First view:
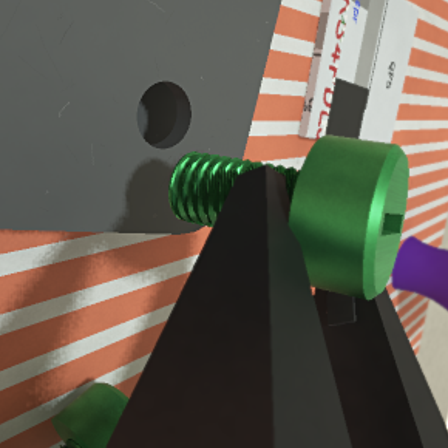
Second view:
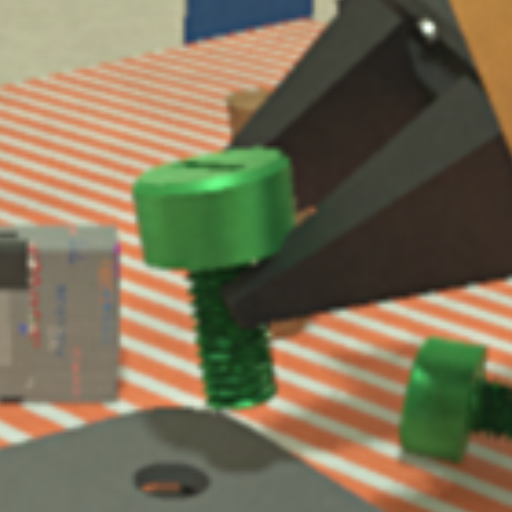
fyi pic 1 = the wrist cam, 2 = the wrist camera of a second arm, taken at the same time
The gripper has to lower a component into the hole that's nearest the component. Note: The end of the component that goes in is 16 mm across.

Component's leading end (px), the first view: [188, 186]
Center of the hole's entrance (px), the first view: [165, 115]
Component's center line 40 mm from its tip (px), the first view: [362, 218]
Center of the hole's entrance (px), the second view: [171, 480]
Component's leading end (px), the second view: [241, 398]
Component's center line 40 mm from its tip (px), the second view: [212, 199]
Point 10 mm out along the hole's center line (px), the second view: [173, 437]
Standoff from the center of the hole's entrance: 16.7 mm
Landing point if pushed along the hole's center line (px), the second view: [236, 470]
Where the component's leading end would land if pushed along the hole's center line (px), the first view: [140, 170]
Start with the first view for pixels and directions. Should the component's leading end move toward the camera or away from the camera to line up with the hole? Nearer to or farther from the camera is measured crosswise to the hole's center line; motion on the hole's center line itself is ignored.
Away
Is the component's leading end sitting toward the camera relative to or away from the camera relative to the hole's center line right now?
Toward
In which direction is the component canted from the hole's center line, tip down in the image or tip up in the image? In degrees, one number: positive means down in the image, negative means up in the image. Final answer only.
6
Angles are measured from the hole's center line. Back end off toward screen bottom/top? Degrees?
Toward screen top, 6°
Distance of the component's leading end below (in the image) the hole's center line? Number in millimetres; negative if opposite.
14.3
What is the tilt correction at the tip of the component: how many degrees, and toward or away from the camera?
12° away from the camera
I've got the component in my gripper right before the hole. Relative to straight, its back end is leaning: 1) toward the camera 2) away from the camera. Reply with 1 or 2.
2
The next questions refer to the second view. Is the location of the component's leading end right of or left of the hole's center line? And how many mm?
Right, 13.5 mm
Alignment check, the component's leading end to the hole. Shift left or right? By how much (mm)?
Left, 13.5 mm
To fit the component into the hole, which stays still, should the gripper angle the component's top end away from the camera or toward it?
Angle the top end 7 degrees toward the camera.
